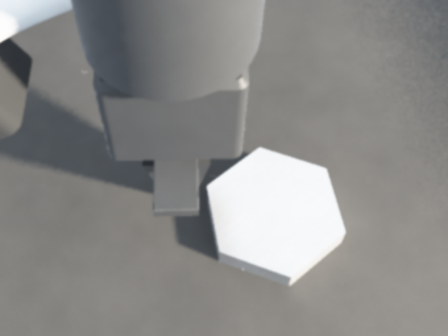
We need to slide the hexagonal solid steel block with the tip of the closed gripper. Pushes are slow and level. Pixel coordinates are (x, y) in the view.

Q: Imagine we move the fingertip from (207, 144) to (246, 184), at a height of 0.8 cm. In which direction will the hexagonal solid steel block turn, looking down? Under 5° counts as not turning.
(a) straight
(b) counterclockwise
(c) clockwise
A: a
